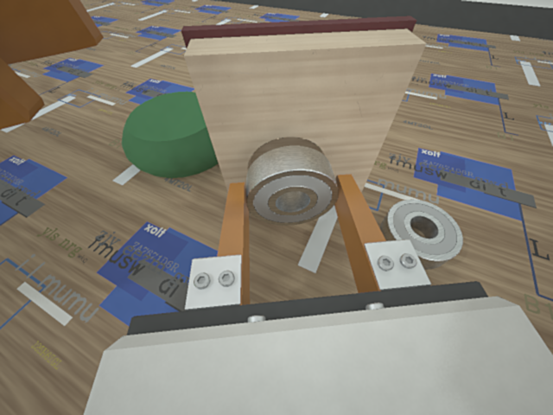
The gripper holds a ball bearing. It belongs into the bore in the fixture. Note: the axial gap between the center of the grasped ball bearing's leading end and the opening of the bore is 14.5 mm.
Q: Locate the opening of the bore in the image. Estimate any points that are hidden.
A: [286, 169]
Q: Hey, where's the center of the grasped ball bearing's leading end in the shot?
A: [289, 179]
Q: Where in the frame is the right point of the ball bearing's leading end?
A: [331, 172]
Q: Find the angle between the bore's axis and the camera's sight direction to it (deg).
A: 45
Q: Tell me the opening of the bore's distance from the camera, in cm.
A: 13.0 cm
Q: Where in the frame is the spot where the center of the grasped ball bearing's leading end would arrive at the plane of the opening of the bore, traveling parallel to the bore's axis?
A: [286, 160]
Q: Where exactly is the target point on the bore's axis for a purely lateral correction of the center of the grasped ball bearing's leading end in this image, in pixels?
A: [289, 188]
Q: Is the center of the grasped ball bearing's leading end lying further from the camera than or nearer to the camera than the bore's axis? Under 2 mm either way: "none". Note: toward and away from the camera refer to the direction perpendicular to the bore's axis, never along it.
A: Nearer
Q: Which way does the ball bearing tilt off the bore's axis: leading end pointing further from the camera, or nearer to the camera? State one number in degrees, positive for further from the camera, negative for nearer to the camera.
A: -1
